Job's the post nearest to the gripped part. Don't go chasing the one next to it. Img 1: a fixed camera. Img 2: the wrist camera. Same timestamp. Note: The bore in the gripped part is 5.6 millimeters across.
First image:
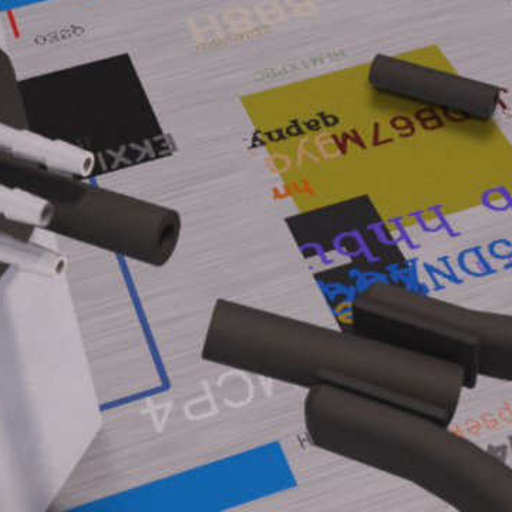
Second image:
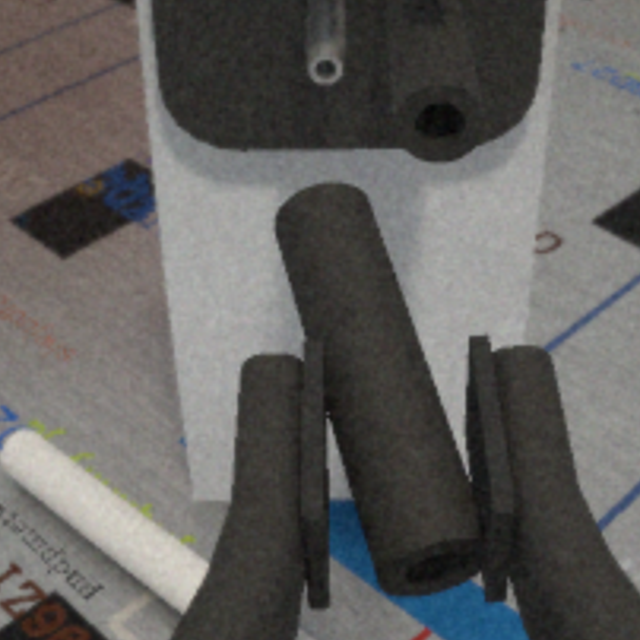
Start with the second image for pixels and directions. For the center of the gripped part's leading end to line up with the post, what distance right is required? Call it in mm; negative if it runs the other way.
+0.4
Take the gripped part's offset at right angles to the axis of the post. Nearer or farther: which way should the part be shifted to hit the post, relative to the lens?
Nearer
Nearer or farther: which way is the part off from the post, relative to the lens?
Farther
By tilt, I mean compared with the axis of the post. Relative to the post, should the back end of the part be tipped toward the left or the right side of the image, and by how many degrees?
Toward the left side, 14 degrees
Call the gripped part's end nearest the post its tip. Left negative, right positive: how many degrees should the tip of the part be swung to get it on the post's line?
14°
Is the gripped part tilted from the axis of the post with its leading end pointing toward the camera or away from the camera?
toward
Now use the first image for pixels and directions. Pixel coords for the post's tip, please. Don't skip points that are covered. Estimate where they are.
[60, 267]
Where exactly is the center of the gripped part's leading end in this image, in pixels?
[209, 328]
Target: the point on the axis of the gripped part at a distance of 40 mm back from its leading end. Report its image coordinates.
[451, 395]
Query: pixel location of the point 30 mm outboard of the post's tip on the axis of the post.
[219, 321]
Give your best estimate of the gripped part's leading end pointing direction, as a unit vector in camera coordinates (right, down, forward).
[-0.96, -0.26, 0.03]
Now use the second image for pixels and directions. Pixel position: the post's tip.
[326, 69]
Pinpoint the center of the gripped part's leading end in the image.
[321, 215]
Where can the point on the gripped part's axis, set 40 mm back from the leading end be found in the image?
[435, 564]
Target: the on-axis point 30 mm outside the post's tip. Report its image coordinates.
[325, 208]
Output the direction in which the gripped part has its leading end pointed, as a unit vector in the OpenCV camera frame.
[-0.28, -0.81, 0.51]
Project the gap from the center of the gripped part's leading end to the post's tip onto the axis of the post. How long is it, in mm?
28.1 mm
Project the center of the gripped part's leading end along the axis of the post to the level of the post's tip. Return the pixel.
[322, 85]
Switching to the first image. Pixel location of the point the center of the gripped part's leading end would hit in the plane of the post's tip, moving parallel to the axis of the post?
[60, 277]
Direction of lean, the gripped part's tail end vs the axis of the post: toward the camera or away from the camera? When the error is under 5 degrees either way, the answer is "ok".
away
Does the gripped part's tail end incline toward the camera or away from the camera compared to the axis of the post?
away
